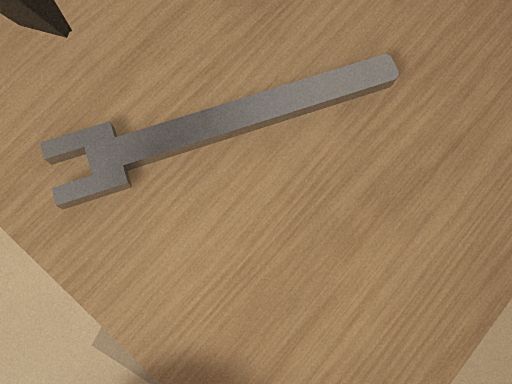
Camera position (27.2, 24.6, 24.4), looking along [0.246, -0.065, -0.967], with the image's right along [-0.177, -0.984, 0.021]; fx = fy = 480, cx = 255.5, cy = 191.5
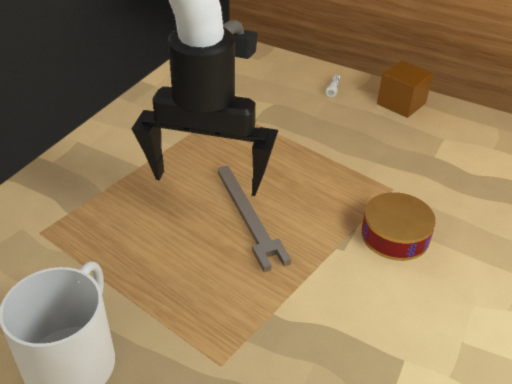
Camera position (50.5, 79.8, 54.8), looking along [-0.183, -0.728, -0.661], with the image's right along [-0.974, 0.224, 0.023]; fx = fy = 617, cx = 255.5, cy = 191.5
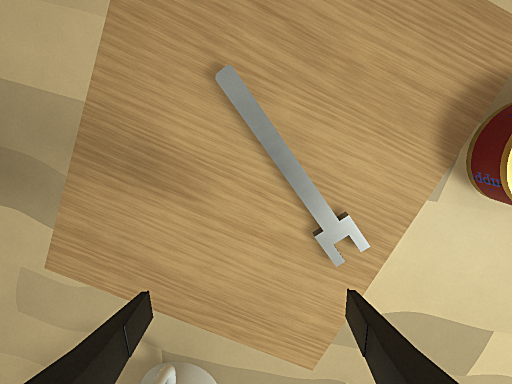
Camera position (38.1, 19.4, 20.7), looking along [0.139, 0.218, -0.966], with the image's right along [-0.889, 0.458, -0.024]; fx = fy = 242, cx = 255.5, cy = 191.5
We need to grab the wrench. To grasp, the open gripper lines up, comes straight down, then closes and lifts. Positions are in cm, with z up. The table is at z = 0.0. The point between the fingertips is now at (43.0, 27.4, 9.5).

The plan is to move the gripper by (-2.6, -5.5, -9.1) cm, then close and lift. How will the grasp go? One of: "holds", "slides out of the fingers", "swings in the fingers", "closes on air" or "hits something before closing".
holds

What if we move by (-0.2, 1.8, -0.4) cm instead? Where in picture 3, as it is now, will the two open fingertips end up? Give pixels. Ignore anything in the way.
(174, 321) and (359, 320)

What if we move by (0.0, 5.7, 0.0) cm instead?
(203, 375) and (382, 375)

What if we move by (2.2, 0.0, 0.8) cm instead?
(110, 330) and (310, 329)

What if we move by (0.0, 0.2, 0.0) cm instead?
(153, 306) and (347, 305)

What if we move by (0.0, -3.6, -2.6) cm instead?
(137, 231) and (310, 228)

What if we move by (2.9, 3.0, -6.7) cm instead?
(176, 288) and (300, 287)

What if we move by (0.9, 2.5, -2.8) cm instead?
(177, 307) and (333, 306)

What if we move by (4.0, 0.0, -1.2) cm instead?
(107, 314) and (278, 313)
